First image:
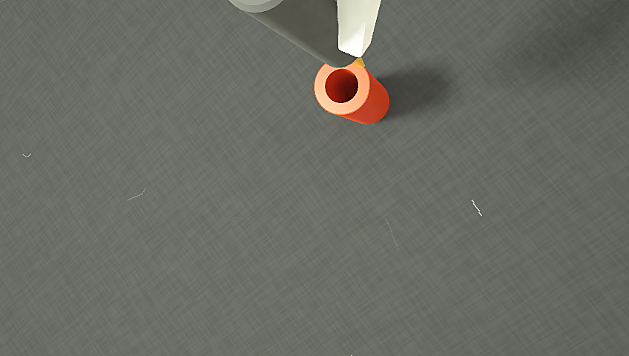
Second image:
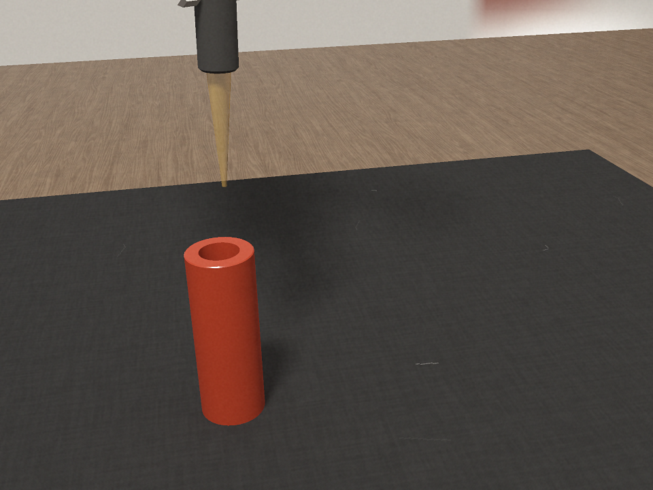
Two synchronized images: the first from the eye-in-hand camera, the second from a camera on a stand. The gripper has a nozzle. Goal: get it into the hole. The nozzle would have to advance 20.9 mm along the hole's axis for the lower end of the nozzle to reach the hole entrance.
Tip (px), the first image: (362, 65)
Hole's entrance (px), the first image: (341, 85)
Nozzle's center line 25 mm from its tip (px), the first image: (351, 55)
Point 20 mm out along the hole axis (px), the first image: (331, 79)
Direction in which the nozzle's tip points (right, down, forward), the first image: [0.25, -0.08, 0.96]
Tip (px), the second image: (224, 186)
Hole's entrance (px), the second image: (219, 251)
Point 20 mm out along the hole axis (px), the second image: (214, 202)
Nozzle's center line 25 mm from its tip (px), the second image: (221, 123)
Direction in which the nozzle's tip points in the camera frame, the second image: [-0.01, 0.90, 0.43]
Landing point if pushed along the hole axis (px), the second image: (228, 235)
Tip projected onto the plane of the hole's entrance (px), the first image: (370, 73)
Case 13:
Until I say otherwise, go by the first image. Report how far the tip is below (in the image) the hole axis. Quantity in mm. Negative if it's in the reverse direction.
-4.9
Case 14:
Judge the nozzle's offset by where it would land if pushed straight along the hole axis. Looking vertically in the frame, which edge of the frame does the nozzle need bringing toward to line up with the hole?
The bottom edge
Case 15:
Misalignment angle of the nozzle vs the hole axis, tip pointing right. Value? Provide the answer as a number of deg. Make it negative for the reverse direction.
-1
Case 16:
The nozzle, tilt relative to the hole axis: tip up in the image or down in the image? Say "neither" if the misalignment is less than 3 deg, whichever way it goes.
neither
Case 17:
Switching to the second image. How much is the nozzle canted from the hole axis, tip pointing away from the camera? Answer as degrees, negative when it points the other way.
0
